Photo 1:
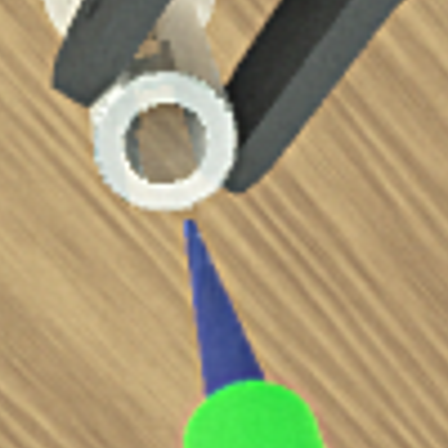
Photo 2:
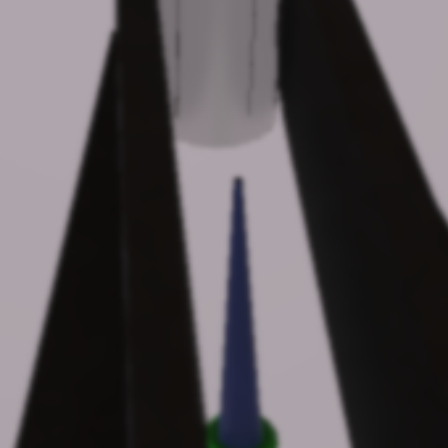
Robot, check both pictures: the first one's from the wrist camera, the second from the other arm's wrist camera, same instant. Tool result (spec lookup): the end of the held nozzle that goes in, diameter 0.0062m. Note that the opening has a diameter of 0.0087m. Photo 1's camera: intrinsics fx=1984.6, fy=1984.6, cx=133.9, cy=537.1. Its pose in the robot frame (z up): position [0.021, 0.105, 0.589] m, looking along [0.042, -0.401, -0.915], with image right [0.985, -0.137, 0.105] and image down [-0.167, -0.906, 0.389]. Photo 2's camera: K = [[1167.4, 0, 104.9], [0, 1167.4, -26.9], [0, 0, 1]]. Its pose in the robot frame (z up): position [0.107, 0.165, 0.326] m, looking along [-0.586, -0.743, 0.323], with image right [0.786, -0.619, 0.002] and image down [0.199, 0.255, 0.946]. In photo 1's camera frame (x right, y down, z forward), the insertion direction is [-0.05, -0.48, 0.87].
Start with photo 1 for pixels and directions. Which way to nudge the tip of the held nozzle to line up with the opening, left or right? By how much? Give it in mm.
left, 0.6 mm
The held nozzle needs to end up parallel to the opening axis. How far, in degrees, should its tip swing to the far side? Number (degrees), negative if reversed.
3
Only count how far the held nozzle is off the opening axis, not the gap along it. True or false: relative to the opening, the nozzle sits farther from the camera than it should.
True
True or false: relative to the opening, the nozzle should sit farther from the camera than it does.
False
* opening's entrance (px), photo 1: (165, 144)
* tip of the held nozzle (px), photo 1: (189, 225)
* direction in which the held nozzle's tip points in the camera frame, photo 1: [-0.08, -0.52, 0.85]
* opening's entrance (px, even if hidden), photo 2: (212, 114)
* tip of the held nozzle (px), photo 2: (238, 179)
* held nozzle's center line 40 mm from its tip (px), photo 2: (240, 413)
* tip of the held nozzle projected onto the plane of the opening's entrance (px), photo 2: (242, 100)
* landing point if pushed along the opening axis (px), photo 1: (181, 187)
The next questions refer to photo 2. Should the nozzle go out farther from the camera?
No
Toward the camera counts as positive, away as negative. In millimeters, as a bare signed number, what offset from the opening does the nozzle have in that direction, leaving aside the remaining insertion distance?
-3.6
